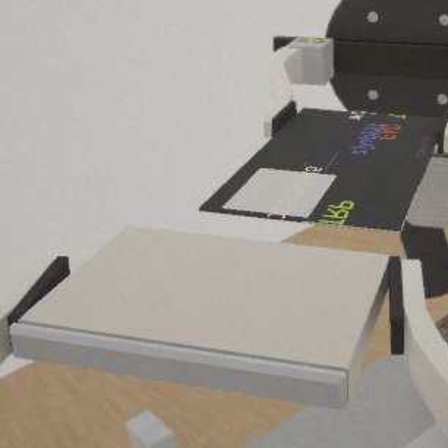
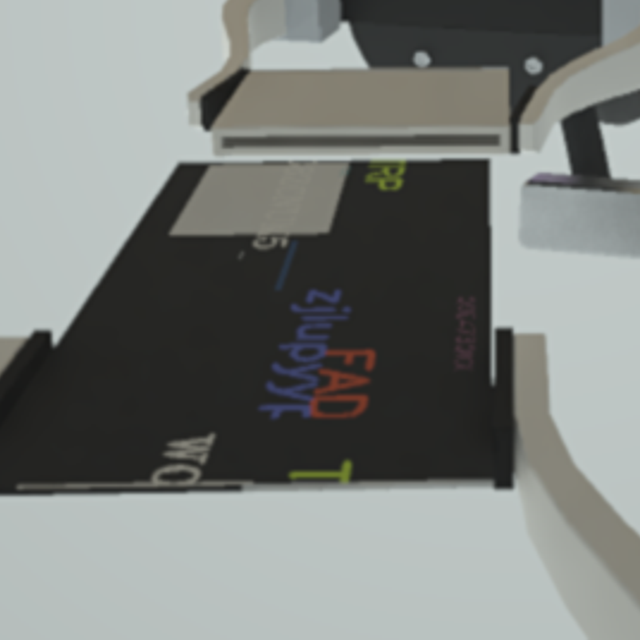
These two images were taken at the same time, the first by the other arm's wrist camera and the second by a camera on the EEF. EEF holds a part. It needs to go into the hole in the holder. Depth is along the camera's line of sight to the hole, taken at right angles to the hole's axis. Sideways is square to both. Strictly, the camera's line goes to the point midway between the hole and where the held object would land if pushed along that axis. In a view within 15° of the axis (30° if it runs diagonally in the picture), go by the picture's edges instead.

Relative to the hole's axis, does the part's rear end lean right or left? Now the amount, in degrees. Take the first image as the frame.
1° right
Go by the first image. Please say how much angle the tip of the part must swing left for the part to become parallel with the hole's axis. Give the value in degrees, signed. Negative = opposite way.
-1
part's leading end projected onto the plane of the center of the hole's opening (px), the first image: (253, 282)
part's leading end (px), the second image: (335, 162)
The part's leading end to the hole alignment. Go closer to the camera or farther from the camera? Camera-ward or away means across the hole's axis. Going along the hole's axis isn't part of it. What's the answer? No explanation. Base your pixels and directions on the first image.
closer
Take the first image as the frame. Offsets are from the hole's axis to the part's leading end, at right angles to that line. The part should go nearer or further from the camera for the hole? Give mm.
Nearer, 6.5 mm.
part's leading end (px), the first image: (295, 220)
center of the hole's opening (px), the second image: (360, 141)
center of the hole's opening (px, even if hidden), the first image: (254, 252)
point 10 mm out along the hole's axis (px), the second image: (354, 160)
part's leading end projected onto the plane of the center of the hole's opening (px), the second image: (355, 105)
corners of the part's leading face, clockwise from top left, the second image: (186, 161), (482, 157), (482, 162), (187, 166)
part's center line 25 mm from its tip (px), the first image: (324, 181)
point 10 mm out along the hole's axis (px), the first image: (271, 229)
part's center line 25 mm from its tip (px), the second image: (314, 225)
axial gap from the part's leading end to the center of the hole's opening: 28.9 mm
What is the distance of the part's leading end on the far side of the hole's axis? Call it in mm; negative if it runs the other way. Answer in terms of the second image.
-6.7
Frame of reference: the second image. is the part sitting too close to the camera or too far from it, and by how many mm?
too close to the camera, 6.7 mm
